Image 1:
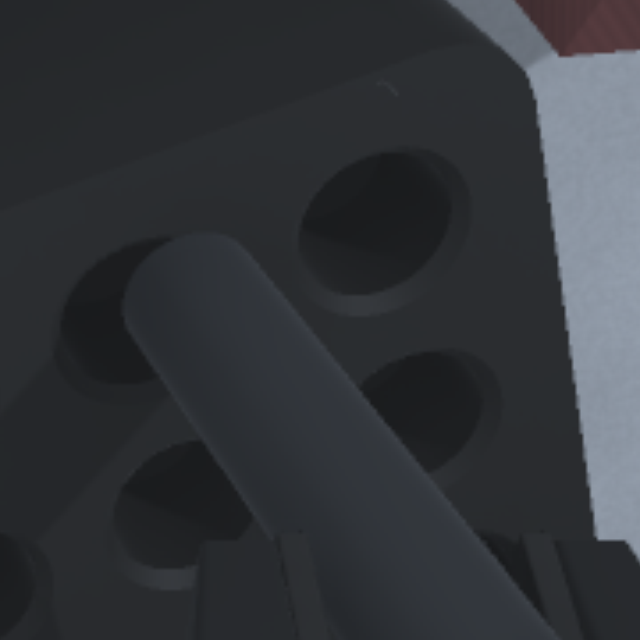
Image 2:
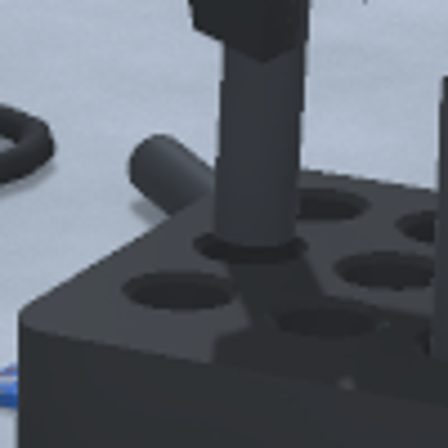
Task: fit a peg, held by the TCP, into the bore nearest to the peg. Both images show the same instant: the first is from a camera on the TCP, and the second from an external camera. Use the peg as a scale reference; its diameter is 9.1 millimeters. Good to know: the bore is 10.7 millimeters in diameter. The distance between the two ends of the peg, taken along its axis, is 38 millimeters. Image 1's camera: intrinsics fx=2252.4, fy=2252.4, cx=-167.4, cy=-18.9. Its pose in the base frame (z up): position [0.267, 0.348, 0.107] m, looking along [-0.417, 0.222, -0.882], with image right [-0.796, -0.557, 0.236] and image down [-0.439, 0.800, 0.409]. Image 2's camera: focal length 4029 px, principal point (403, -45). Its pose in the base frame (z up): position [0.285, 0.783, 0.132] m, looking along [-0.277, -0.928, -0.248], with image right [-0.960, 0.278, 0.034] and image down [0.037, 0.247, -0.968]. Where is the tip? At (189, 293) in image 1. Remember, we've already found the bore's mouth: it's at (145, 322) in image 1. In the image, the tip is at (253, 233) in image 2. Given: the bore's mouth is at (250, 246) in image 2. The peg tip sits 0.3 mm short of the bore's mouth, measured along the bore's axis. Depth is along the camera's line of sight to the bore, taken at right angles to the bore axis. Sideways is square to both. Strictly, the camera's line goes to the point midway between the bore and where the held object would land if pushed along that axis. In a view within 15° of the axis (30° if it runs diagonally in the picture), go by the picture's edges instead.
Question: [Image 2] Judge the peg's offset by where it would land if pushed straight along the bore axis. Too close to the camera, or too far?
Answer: Too far.

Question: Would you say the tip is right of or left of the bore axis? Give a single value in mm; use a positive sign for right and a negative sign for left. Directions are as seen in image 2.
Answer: 0

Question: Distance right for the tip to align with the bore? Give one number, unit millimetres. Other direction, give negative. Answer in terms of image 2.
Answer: 0

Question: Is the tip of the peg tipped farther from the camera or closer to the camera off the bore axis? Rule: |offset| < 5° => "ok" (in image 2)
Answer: ok

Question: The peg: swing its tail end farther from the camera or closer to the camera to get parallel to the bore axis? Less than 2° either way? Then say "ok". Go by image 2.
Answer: ok

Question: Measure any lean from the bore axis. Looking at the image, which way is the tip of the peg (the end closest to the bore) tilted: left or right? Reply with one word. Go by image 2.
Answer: left

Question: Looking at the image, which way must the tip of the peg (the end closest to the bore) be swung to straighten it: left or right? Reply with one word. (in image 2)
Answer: right
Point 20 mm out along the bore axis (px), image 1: (273, 516)
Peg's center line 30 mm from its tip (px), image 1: (421, 607)
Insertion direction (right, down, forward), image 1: [-0.24, -0.41, 0.88]
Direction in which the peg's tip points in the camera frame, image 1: [-0.27, -0.42, 0.87]
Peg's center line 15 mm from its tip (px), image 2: (261, 100)
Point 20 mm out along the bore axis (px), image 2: (255, 66)
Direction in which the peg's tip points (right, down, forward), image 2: [-0.07, 0.97, 0.24]
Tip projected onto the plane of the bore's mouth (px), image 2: (253, 236)
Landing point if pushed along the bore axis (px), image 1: (187, 291)
